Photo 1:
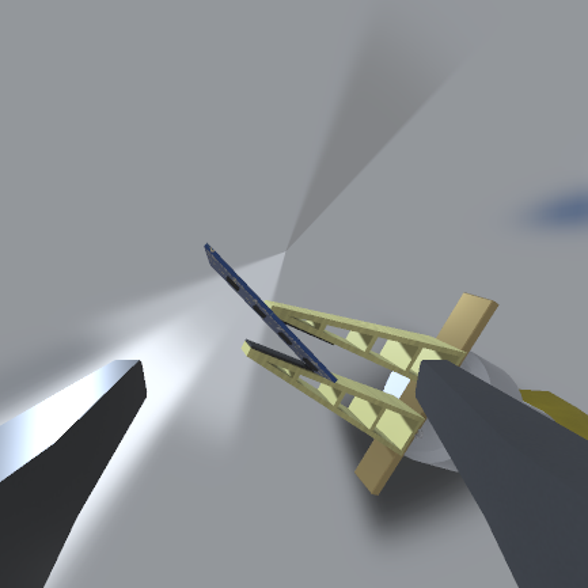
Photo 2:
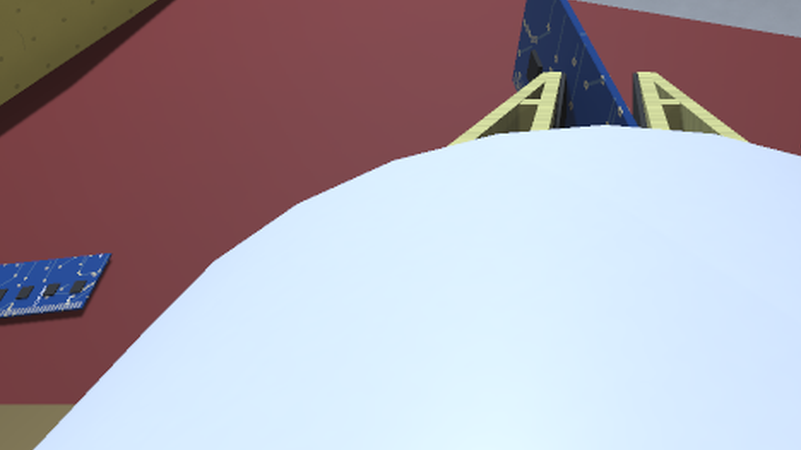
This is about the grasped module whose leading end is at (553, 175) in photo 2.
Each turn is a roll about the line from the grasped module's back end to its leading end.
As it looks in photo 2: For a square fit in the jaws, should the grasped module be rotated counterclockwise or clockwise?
clockwise
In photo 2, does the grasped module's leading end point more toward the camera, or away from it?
away
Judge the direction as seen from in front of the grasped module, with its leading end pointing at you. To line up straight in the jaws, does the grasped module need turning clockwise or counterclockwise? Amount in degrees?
20° counterclockwise
